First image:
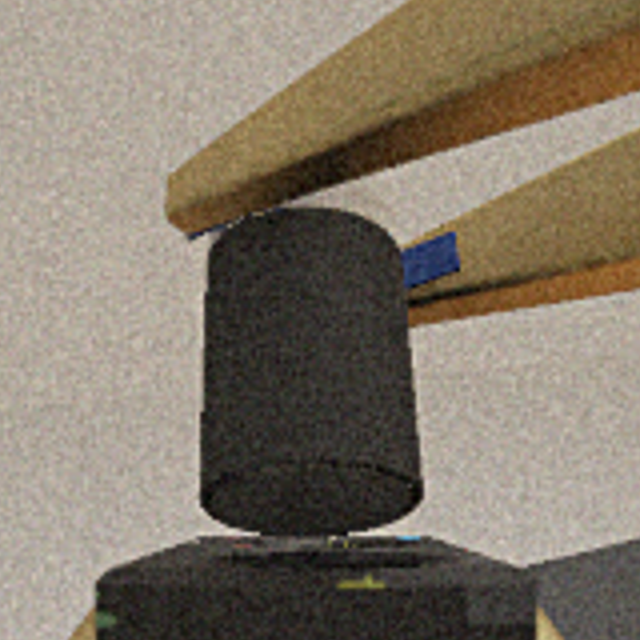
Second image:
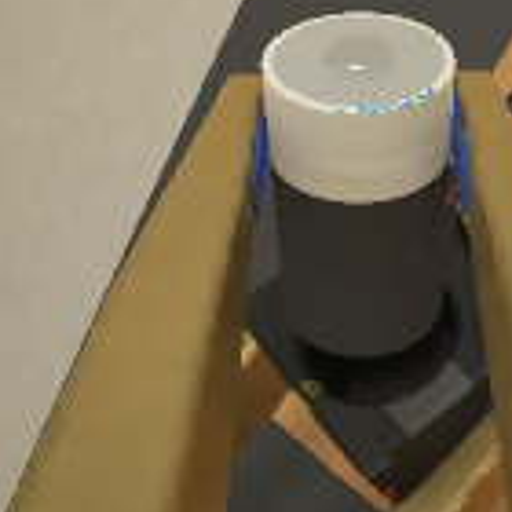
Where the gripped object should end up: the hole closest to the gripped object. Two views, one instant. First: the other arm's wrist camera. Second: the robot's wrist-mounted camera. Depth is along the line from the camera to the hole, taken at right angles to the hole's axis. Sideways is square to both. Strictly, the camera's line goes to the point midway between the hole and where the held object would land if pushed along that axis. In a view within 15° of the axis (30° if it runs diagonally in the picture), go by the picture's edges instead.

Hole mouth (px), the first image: (337,559)
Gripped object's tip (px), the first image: (311,504)
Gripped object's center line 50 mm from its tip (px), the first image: (303,229)
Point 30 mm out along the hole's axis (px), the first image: (336,354)
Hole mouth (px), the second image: (376,330)
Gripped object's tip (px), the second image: (362,299)
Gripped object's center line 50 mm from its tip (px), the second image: (359,109)
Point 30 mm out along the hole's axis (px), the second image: (331,263)
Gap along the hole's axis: 8.0 mm
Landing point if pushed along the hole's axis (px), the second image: (373,315)
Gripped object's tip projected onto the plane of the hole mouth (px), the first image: (311,558)

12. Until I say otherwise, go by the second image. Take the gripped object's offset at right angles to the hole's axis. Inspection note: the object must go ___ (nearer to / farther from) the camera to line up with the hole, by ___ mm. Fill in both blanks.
Nearer to, 3.9 mm

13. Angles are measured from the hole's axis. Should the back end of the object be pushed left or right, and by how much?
Left, 20°

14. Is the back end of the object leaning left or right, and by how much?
Right, 20°

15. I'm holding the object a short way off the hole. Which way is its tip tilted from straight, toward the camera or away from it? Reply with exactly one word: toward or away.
toward

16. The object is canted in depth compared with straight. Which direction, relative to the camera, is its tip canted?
Toward the camera

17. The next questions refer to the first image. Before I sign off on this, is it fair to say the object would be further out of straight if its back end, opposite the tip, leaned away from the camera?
Yes

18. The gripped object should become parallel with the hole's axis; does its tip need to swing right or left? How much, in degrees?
Left, 2°

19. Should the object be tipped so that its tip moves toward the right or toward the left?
Its tip should move toward the left.
